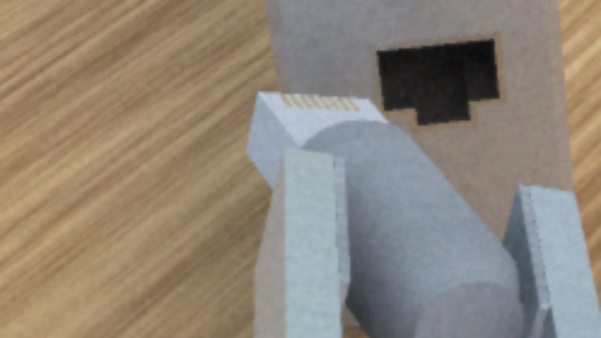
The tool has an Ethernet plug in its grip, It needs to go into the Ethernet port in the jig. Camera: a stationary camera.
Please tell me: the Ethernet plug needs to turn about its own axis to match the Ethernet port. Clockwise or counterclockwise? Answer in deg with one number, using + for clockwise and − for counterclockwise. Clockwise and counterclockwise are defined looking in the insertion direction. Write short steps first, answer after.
Across its tip, its midline runs from [251, 121] to [361, 127]
Matched to the Ethernet port, that would run from [250, 137] to [362, 111]
So it's rolled about 18° clockwise
Answer: -18
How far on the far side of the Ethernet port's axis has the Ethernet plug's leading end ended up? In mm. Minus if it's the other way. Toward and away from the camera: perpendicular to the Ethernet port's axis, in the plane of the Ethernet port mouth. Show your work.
Tip at [307, 124], Ethernet port at [438, 75]
Gap along the axis ≈ 7.5 mm
Pushed straight in, it lands at [306, 91]
Its miss has a component of 6.6 px away from the camera
Scale that way ≈ 8.41 px/mm
Offset = 6.6 / 8.41 = 0.8 mm
Answer: +0.8
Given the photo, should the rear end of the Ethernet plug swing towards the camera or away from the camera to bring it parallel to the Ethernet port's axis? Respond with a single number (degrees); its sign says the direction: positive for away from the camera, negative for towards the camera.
+2
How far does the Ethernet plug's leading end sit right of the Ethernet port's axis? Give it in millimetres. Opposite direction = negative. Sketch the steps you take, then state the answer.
Tip at [307, 124], Ethernet port at [438, 75]
Gap along the axis ≈ 7.5 mm
Pushed straight in, it lands at [306, 91]
Its miss has a component of 133.6 px left
Scale that way ≈ 9.72 px/mm
Offset = 133.6 / 9.72 = 13.7 mm
Answer: -13.7
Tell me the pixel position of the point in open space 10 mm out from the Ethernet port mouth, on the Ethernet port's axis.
[444, 117]
